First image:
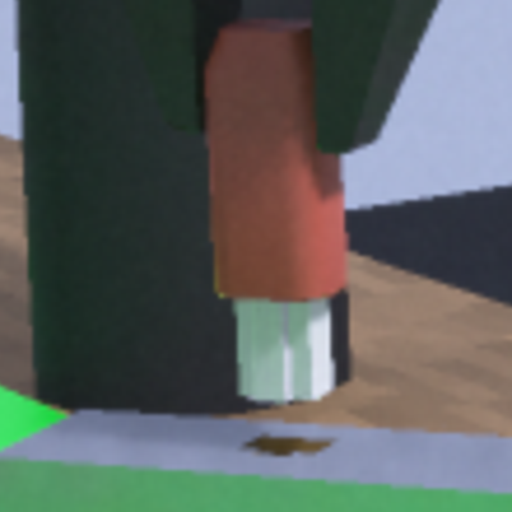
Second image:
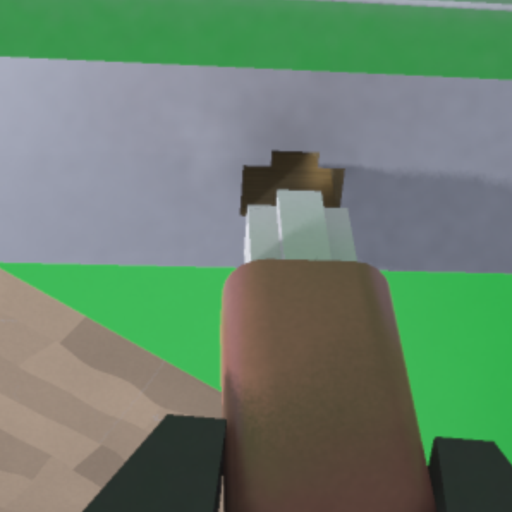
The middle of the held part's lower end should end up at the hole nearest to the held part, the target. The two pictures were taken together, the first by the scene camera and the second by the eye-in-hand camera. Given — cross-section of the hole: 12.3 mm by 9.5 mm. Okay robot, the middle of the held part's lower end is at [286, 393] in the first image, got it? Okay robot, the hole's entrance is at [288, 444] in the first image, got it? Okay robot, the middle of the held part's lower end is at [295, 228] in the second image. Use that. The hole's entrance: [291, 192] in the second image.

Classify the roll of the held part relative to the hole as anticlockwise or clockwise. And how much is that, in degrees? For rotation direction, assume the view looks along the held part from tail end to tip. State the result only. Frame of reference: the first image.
0°
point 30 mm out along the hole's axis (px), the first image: [277, 239]
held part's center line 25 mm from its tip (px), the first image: [278, 222]
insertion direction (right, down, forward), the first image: [0.05, 0.99, 0.10]
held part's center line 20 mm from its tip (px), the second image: [307, 339]
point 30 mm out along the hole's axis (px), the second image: [311, 353]
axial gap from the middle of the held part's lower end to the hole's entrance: 7.4 mm
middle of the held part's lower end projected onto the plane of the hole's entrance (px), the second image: [291, 194]
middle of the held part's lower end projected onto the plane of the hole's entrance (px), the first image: [289, 444]
